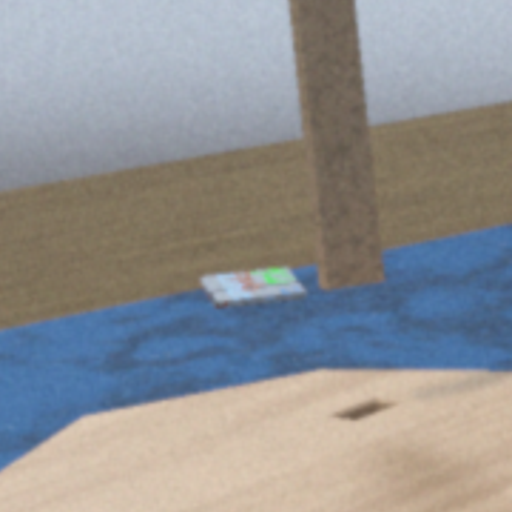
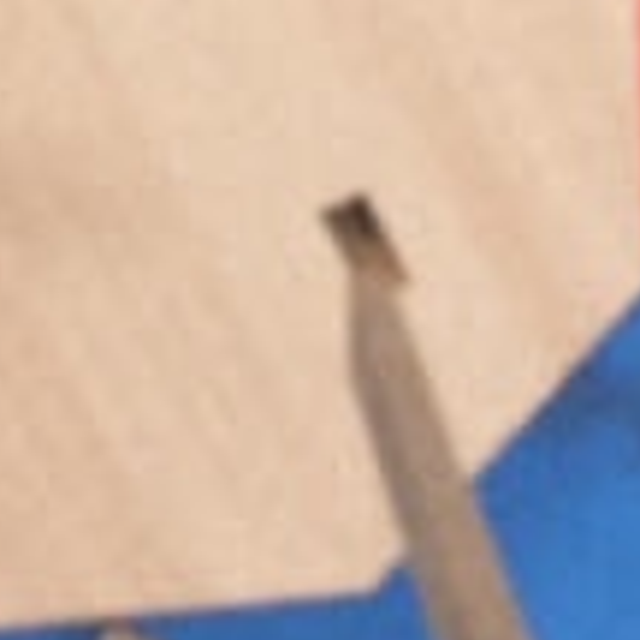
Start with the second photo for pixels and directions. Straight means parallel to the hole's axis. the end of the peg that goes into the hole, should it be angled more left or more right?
right

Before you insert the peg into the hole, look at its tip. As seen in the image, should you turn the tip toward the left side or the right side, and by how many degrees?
The right side, 6 degrees

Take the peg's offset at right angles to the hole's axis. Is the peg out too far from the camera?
No

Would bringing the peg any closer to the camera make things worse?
Yes

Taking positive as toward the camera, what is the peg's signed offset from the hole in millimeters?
+0.6 mm

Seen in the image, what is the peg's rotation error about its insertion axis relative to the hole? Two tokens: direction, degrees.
clockwise 26

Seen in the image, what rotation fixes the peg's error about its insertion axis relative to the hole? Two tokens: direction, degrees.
anticlockwise 26

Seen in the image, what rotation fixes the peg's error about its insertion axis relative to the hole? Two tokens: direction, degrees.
anticlockwise 26
